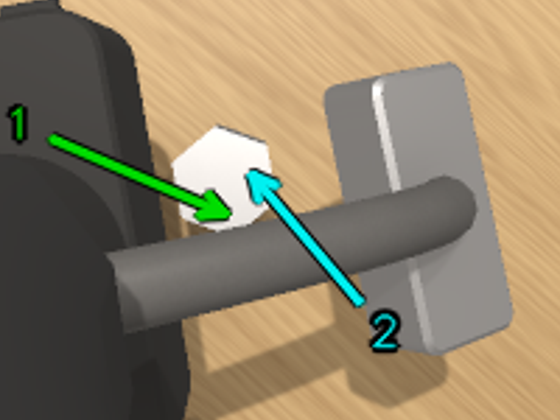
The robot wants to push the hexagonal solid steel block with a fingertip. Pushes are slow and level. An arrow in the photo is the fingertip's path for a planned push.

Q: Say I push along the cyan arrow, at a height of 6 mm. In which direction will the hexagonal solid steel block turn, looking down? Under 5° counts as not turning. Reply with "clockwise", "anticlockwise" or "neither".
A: anticlockwise
